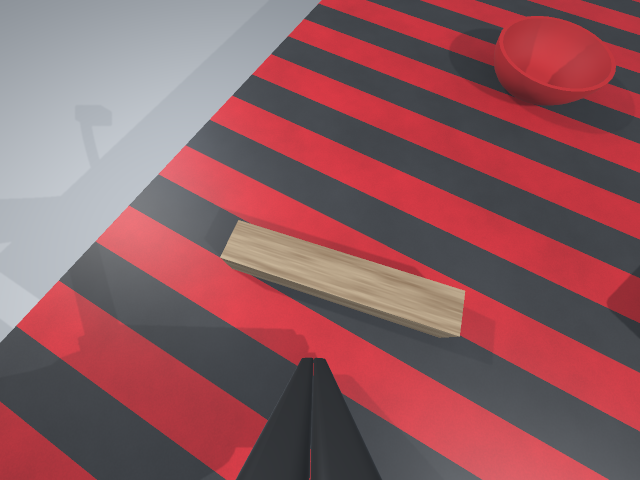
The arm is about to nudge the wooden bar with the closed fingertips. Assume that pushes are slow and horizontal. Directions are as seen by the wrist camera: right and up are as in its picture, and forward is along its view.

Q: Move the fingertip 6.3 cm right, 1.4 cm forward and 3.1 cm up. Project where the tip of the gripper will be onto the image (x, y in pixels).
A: [425, 294]

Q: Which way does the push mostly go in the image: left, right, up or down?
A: right

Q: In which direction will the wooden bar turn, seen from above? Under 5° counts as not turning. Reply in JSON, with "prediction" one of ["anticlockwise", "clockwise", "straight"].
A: {"prediction": "anticlockwise"}

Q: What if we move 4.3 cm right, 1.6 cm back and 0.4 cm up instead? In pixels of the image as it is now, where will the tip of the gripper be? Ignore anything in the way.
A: [408, 367]
